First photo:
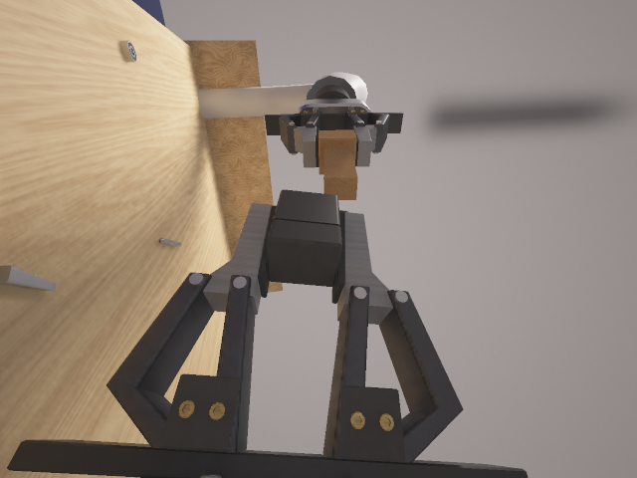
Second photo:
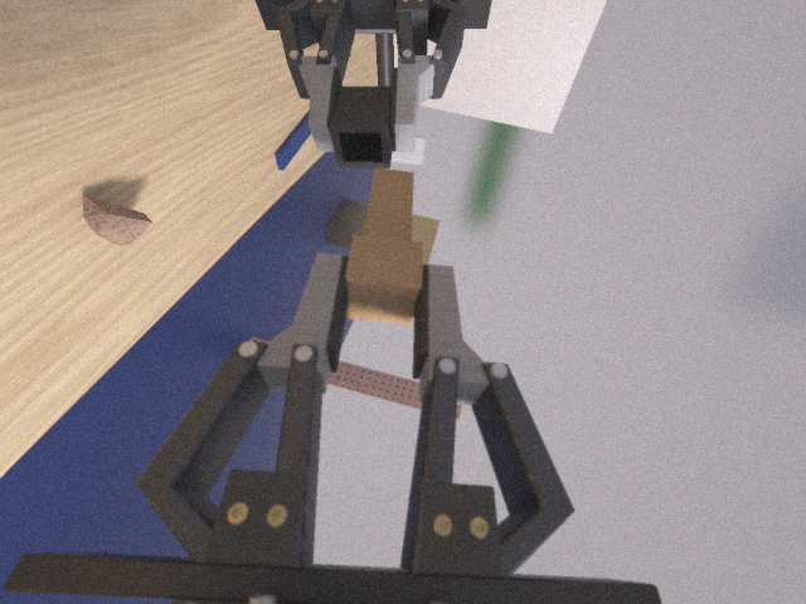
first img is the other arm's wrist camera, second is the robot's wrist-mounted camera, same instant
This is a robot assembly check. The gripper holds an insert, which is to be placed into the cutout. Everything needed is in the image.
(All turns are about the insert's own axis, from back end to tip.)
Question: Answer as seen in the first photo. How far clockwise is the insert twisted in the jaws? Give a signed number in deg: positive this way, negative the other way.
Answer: 0.0
